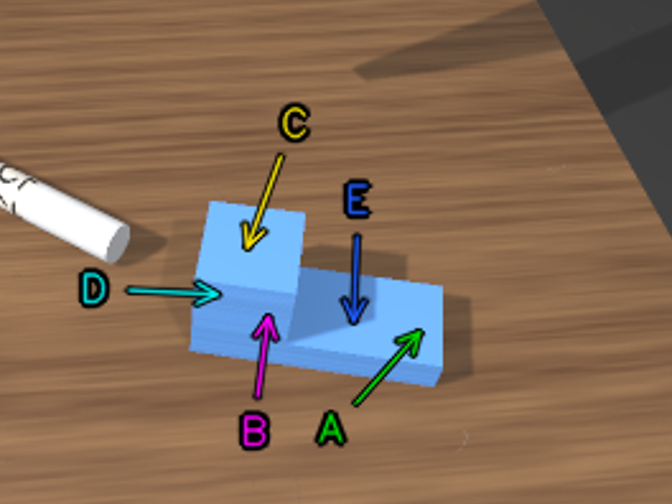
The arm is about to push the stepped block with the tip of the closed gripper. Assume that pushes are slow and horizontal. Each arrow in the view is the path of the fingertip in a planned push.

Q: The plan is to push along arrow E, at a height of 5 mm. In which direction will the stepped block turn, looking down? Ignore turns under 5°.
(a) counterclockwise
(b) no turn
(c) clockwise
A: c

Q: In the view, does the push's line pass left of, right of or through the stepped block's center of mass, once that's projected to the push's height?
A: Right of it

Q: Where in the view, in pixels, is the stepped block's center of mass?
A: (286, 297)

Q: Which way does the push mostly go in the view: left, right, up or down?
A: down

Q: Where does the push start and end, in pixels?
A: From (357, 236) to (353, 320)
